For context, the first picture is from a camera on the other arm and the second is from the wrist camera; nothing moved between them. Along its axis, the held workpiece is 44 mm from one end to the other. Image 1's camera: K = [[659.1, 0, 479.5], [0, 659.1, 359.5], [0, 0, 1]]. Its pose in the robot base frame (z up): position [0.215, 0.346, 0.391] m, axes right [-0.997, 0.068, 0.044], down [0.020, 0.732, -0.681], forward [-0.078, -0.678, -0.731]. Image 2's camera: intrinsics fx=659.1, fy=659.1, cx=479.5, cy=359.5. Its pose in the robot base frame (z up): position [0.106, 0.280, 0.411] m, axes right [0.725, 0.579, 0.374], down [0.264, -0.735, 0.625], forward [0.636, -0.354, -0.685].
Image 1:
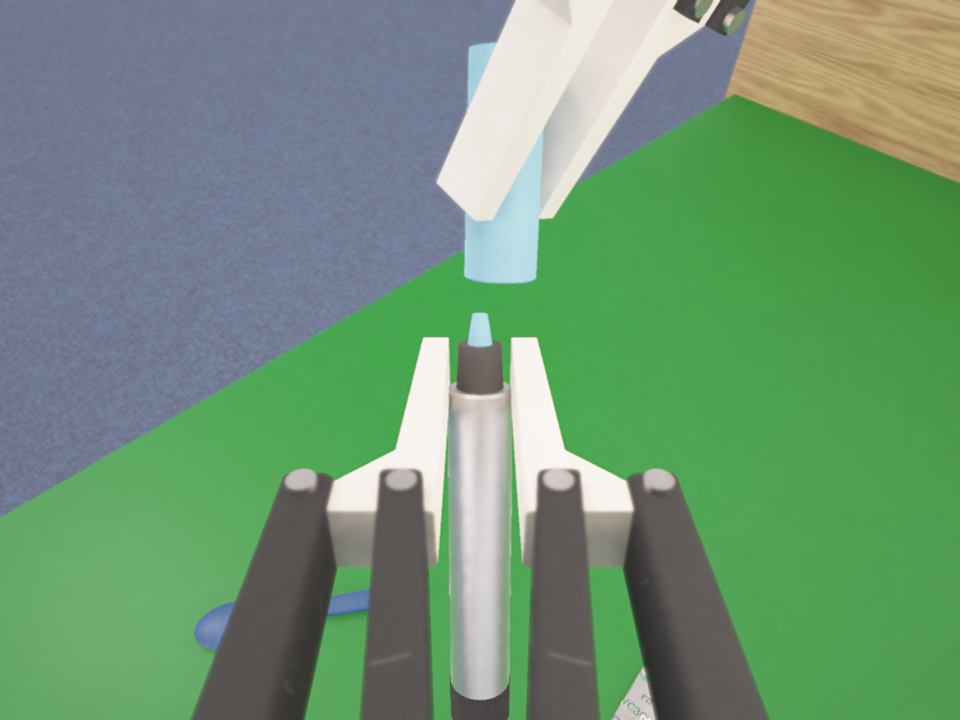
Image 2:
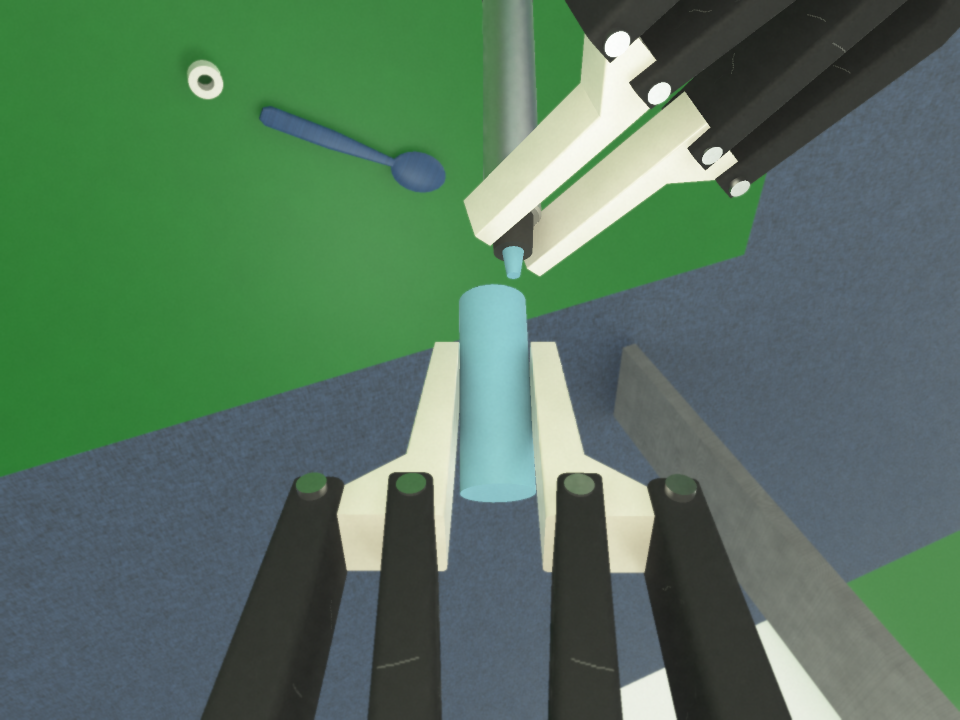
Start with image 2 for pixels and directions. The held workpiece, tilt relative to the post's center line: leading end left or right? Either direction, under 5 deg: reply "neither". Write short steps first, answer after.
Leading end at [492, 301]
30 mm back along its center line: [496, 426]
If it were straight, that would be at [493, 428]
The difference has a component of 3.0 px right
At about 4.81 px/mm, that's 3.0 / 4.81 = 0.6 mm
Its rear end leans asin(0.6 / 30) = 1° that way, so its leading end points left
So: neither

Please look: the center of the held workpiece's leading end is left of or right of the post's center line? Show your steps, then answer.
Leading end at [492, 301], post at [513, 275]
Gap along the axis ≈ 7.3 mm
Pushed straight on, it lands at [492, 272]
Its miss has a component of 21.5 px left
Scale that way ≈ 4.32 px/mm
Offset = 21.5 / 4.32 = 5.0 mm
So: left

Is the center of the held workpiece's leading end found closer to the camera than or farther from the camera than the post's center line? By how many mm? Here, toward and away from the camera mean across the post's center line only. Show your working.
Image 2: leading end at [492, 301], post at [513, 275]
Image 1: leading end at [500, 277], post at [479, 314]
Let g be the gap along the axis, d the offset away from image 2's camera, and s the offset to the right in image 2
s ≈ -5.0 mm
In image 2 it looks 5.6 mm out along the axis: 0.87 g + 0.5 d + 0.01 s = 5.6
In image 1 it looks 4.3 mm across the axis (right is positive): -0.77 d - 0.64 s = 4.3
Solving: g = 7.3 mm, d = -1.4 mm
So: closer, 1.4 mm

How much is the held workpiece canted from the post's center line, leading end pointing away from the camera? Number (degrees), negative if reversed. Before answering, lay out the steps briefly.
Leading end at [492, 301]
30 mm back along its center line: [496, 426]
If it were straight, that would be at [493, 428]
The difference has a component of 2.1 px closer to the camera
At about 1.39 px/mm, that's 2.1 / 1.39 = 1.5 mm
Its rear end leans asin(1.5 / 30) = 3° that way, so its leading end points farther from the camera
So: 3
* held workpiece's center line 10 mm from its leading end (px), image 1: [501, 229]
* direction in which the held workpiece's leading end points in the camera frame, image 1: [-0.03, 0.96, 0.29]
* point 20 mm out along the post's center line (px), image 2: [515, 354]
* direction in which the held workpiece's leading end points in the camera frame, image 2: [-0.02, -0.90, 0.43]
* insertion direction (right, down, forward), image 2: [0.00, -0.92, 0.38]
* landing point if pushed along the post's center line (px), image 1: [499, 311]

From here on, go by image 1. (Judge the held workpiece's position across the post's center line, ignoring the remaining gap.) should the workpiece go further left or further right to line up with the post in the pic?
further left

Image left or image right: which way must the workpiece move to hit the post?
Image left
